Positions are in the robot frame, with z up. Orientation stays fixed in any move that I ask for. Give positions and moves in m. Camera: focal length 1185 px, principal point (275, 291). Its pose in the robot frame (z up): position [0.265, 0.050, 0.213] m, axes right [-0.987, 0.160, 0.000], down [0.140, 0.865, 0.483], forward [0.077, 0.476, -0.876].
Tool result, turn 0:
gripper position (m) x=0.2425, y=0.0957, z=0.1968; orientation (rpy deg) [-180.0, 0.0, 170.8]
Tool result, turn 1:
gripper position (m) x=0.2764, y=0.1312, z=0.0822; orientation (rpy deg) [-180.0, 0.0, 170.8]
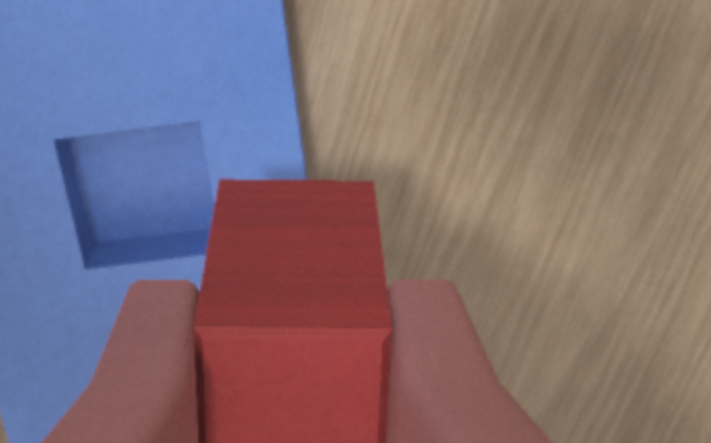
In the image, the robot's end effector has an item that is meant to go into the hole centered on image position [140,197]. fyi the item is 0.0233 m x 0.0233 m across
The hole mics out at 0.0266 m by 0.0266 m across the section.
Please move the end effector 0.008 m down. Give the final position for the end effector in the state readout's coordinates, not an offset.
x=0.2764, y=0.1312, z=0.0742
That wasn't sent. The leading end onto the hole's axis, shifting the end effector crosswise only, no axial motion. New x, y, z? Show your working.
Now at x=0.2764, y=0.1312, z=0.0822
Move by x=0.0288, y=0.0025, z=0.0000
x: 0.2764 + 0.0288 = 0.3052
y: 0.1312 + 0.0025 = 0.1337
z: 0.0822 + 0.0000 = 0.0822
Answer: x=0.3052, y=0.1337, z=0.0822
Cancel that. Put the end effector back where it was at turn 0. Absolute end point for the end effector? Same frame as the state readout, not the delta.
x=0.2425, y=0.0957, z=0.1968
